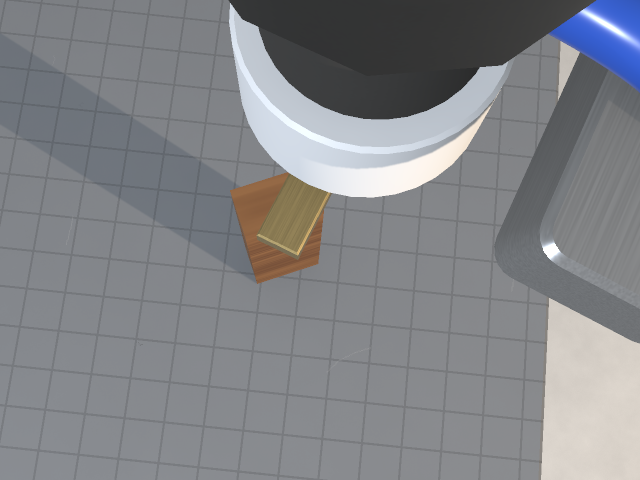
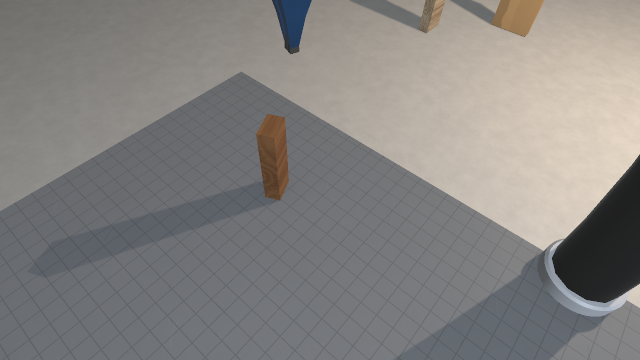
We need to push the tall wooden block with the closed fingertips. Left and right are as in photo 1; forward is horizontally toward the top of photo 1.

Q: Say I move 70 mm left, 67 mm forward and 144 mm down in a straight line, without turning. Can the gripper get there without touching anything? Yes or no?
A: Yes
